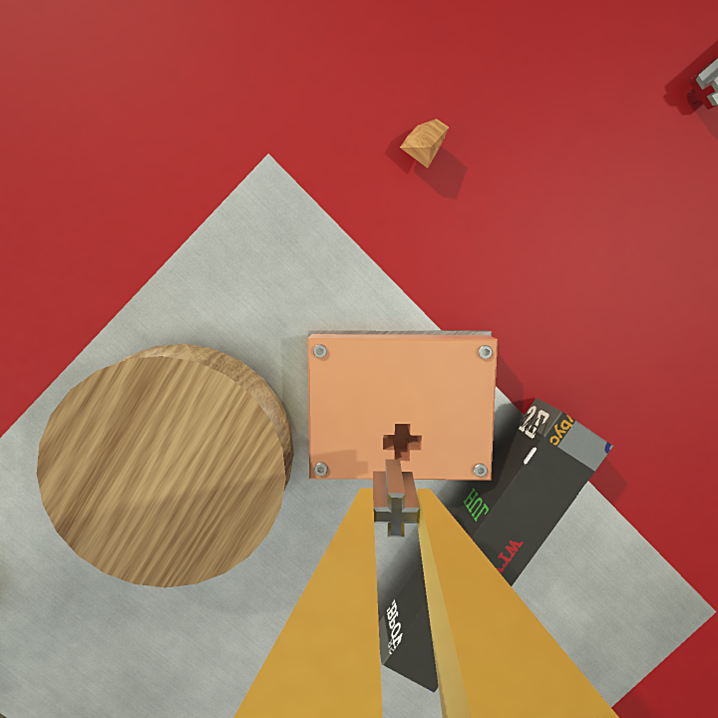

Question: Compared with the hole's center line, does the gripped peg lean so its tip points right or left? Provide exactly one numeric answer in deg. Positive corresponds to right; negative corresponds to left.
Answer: 1

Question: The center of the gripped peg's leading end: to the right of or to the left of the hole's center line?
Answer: left

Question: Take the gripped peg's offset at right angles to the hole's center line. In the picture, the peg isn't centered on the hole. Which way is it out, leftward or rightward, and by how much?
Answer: Leftward, 7.1 mm

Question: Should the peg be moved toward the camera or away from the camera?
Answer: toward the camera

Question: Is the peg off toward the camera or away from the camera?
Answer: away from the camera

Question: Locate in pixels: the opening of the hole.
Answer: (402, 442)

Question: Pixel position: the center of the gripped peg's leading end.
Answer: (392, 477)

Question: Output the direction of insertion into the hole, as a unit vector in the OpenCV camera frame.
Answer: [0.01, -0.15, 0.99]

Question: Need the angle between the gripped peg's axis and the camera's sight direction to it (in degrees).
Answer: 23°

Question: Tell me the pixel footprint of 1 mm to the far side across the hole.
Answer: 2.2

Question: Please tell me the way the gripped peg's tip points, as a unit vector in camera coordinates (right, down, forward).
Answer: [0.03, -0.15, 0.99]

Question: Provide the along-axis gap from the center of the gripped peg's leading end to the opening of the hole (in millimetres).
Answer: 19.1 mm

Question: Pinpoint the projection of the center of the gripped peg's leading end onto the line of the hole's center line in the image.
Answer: (406, 457)

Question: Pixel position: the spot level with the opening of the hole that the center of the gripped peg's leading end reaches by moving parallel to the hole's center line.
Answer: (389, 460)
